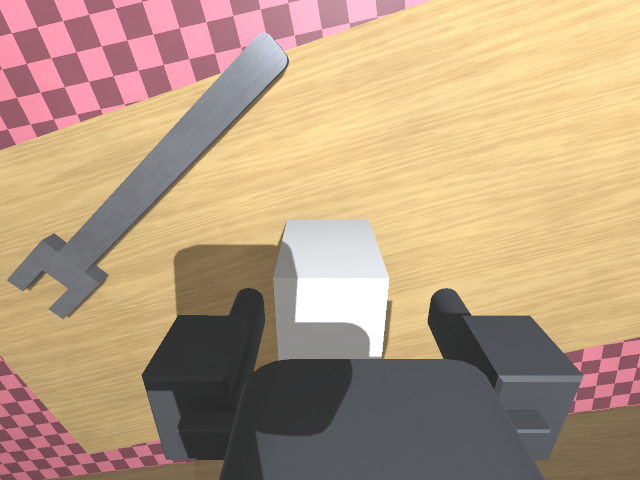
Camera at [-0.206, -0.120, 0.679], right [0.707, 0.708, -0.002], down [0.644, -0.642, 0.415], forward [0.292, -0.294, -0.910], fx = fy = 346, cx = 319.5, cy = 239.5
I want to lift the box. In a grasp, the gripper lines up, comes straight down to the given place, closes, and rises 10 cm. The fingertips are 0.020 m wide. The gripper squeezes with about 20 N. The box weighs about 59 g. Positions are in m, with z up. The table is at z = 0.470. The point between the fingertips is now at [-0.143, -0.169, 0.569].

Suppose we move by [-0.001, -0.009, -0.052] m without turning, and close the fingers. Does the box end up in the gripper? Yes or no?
Yes

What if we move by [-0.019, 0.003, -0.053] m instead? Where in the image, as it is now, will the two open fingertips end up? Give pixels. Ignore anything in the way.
[255, 221] and [379, 221]

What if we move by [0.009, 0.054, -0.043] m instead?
[371, 195] and [508, 195]
